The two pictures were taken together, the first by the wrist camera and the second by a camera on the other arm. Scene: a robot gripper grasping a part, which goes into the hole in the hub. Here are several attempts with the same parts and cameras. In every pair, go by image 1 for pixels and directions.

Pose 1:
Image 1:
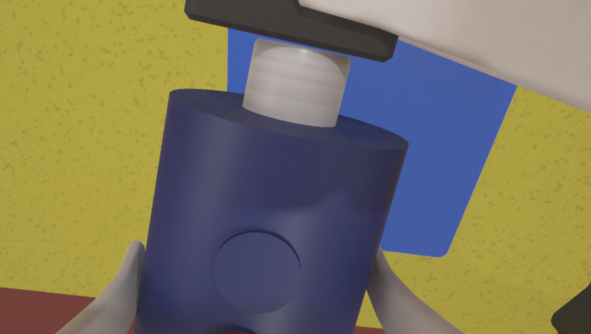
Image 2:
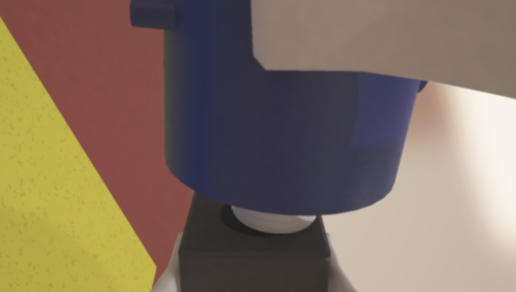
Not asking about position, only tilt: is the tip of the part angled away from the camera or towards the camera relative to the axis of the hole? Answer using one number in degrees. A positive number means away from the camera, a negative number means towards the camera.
4
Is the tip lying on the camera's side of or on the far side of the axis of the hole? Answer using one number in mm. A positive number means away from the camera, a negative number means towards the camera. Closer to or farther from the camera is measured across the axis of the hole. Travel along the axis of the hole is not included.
-3
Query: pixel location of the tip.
(303, 47)
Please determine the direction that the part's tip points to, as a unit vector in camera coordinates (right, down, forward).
[0.20, -0.94, -0.26]
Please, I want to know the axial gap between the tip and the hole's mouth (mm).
1

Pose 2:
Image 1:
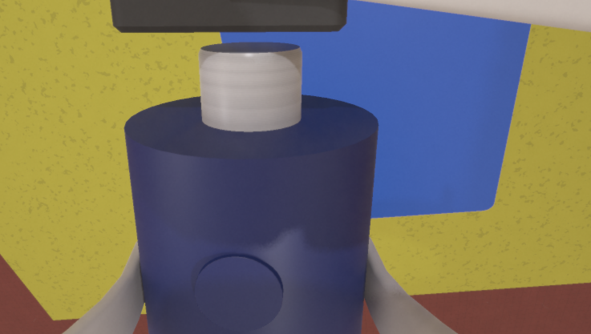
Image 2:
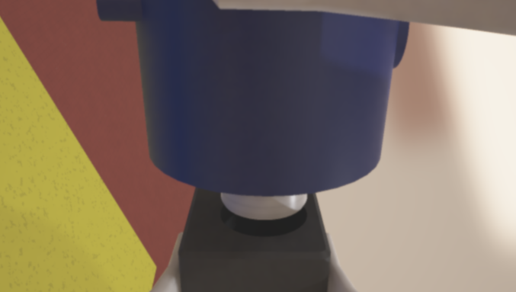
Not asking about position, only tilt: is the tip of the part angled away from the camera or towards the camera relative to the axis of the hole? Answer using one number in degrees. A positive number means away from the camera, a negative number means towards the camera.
0
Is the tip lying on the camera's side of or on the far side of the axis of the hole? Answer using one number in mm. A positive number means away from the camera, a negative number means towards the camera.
0
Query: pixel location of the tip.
(250, 47)
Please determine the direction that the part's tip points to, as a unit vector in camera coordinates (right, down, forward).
[-0.01, -0.93, -0.37]
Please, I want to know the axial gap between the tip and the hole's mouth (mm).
4
